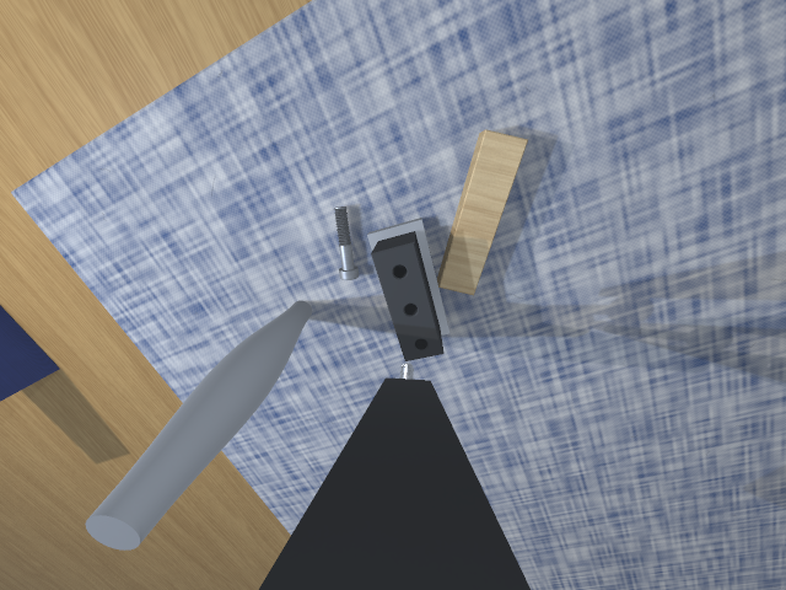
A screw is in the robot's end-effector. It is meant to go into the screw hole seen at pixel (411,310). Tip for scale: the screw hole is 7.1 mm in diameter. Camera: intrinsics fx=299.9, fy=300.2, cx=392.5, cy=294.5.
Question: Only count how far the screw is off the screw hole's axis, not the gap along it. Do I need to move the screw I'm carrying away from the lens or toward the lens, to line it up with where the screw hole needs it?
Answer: I need to move it toward the lens.
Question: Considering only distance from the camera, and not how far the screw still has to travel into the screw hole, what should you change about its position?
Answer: Move it closer to the camera
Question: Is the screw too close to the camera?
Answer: No.
